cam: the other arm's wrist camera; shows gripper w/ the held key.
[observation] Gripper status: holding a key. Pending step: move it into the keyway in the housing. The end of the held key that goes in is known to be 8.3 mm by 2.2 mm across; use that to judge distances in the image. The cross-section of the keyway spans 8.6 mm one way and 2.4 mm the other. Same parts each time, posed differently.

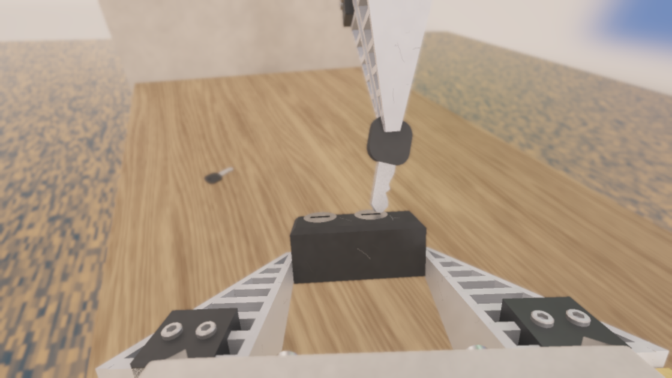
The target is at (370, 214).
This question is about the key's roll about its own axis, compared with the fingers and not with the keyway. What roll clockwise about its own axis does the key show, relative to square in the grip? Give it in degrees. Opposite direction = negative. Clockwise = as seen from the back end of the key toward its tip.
-16
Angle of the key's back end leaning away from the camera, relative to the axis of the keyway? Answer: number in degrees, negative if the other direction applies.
+16
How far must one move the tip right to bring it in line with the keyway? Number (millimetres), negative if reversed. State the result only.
-3
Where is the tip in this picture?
(377, 211)

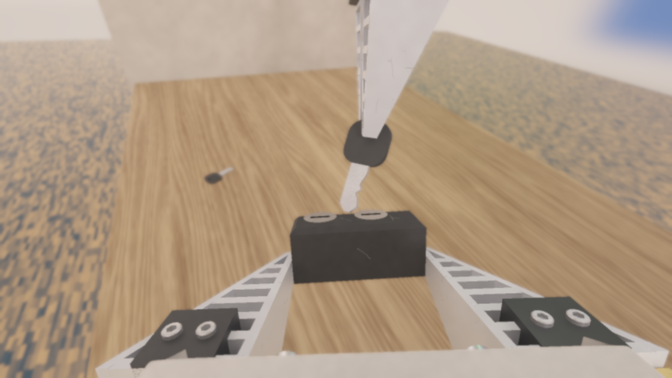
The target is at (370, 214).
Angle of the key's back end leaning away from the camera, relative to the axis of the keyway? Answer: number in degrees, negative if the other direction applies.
+18
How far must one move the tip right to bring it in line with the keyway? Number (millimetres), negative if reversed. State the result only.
+10
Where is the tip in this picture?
(347, 211)

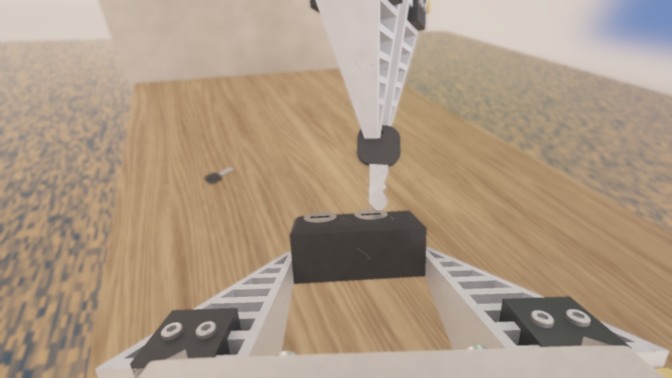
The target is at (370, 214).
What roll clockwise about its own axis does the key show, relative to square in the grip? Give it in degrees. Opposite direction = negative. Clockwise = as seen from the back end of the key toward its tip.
-34
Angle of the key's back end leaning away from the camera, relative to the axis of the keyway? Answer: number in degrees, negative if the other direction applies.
+30
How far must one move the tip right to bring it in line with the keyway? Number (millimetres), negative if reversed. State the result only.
-3
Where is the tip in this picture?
(378, 210)

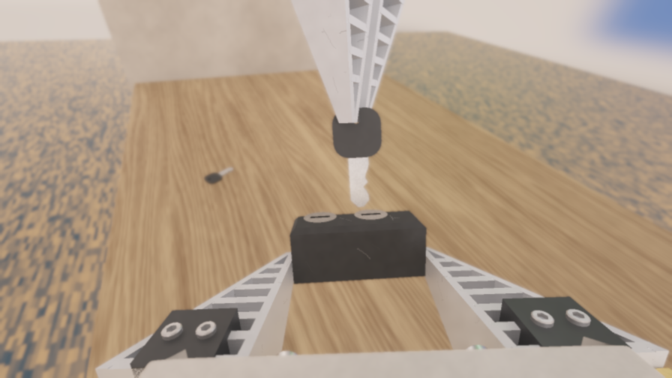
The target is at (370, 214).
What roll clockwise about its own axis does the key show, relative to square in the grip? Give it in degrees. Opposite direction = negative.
-24
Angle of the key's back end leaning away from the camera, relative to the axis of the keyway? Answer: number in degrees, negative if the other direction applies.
0
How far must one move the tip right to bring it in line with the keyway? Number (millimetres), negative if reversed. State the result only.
+4
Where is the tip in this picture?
(360, 206)

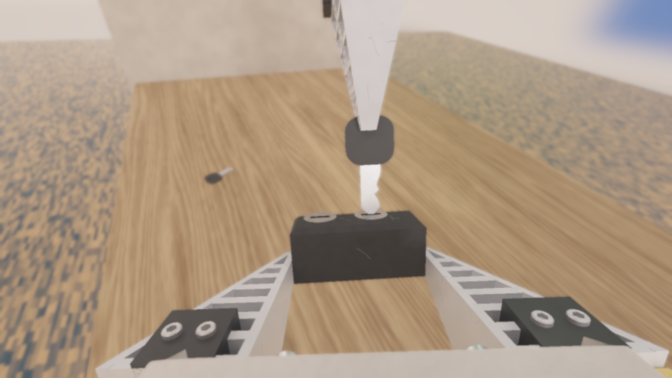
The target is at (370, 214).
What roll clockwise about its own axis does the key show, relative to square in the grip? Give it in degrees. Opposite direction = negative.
0
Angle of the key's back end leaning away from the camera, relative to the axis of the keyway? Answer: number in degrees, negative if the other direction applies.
0
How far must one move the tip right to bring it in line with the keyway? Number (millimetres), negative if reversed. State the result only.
0
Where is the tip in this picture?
(370, 213)

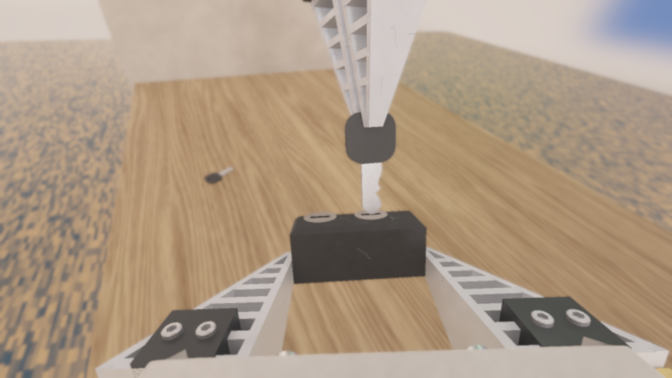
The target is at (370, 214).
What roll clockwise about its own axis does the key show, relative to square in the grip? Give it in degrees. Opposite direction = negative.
+10
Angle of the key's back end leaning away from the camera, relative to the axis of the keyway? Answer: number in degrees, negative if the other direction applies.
-2
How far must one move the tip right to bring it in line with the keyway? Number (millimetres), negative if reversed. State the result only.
0
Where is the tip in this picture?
(371, 213)
